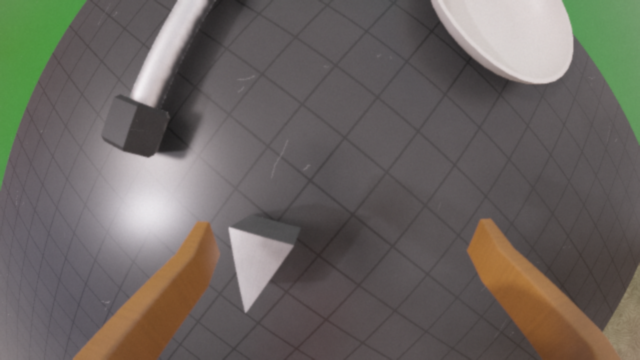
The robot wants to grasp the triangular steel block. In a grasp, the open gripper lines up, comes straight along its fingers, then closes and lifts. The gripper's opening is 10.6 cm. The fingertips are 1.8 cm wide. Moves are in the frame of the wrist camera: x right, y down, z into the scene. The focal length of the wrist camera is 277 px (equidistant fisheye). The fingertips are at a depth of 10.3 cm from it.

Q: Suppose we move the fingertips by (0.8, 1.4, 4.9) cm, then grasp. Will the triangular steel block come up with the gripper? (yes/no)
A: no

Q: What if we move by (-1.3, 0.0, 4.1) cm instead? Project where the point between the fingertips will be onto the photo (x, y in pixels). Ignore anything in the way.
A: (316, 224)

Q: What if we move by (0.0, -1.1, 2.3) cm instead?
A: (344, 206)

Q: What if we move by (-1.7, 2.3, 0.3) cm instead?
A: (304, 295)

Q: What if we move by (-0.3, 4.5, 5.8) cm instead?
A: (333, 291)

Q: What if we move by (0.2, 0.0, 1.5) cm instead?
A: (350, 234)

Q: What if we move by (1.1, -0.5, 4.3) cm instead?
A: (360, 214)

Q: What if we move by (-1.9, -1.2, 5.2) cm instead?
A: (306, 201)

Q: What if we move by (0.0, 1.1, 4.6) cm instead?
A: (340, 243)
